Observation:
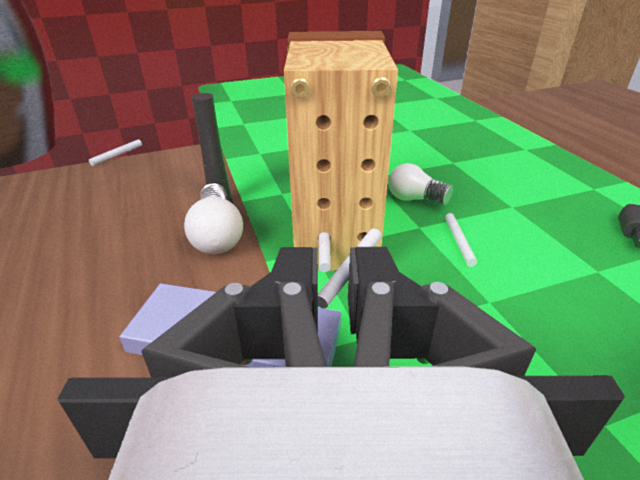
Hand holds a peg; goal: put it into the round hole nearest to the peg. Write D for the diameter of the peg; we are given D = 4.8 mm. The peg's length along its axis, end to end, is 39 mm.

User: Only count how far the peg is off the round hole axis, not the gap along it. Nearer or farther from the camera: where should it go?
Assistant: farther
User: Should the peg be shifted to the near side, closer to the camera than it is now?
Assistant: No
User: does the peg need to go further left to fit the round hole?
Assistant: yes
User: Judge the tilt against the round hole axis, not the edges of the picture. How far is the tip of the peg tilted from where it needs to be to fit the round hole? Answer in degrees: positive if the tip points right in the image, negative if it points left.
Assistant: +30.0°
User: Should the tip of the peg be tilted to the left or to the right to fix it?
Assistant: The tip should be tilted to the left.
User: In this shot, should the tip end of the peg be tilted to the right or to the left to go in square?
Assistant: It should be tilted to the left.
